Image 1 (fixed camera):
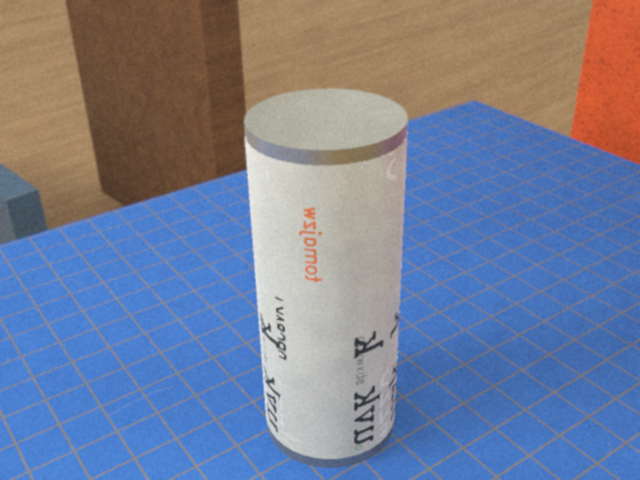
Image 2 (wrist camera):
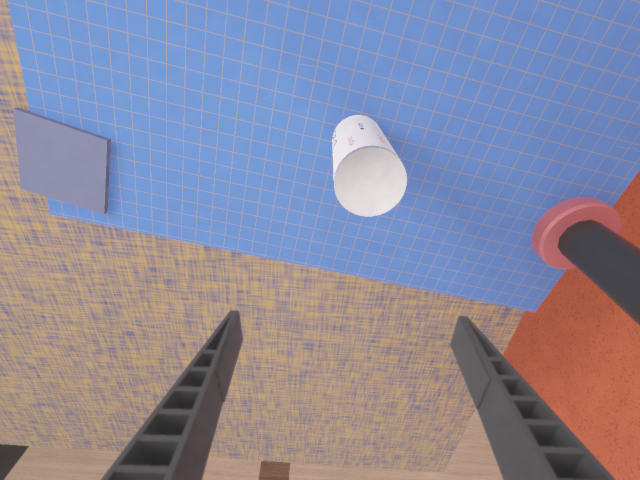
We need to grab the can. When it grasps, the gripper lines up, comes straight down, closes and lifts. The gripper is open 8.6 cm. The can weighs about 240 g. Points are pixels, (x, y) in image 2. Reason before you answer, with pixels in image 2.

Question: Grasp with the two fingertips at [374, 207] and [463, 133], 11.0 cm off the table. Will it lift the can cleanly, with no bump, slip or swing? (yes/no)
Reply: Way in: a finger hits the can at [371, 213].
Answer: no
